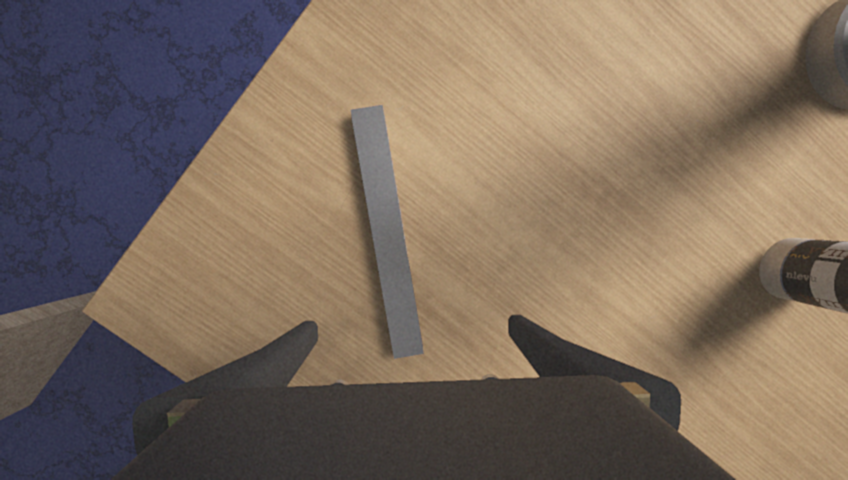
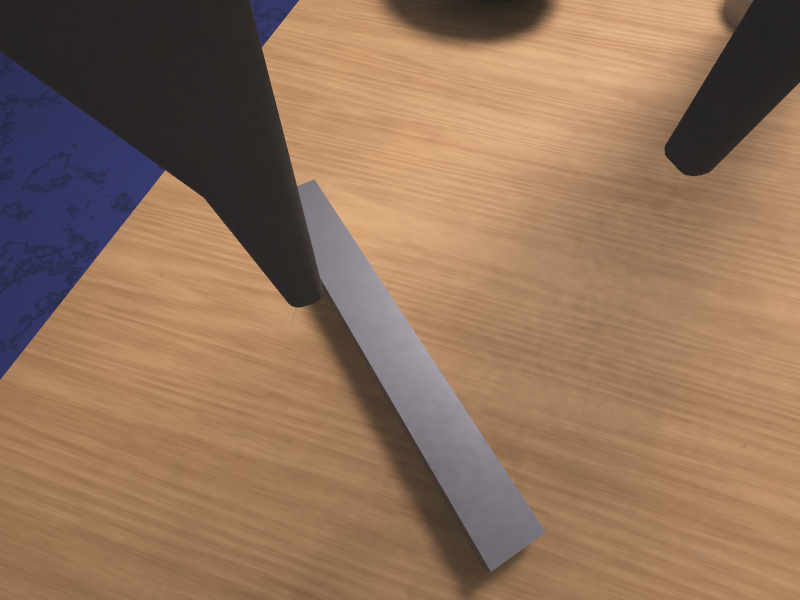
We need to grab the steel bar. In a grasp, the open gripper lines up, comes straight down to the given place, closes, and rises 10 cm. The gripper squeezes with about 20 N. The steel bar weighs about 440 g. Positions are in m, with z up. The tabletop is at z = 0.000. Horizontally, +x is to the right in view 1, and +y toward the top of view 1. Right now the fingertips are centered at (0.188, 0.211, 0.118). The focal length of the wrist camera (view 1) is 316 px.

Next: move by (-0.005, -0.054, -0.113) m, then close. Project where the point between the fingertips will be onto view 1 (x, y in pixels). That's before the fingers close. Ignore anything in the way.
(407, 341)

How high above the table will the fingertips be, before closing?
0.005 m

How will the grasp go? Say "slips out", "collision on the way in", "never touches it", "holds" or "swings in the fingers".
swings in the fingers

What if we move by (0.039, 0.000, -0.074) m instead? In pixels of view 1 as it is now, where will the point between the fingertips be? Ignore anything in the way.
(470, 287)

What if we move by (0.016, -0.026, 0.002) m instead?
(450, 386)

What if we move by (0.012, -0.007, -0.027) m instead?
(436, 323)

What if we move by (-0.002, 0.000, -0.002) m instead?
(410, 327)
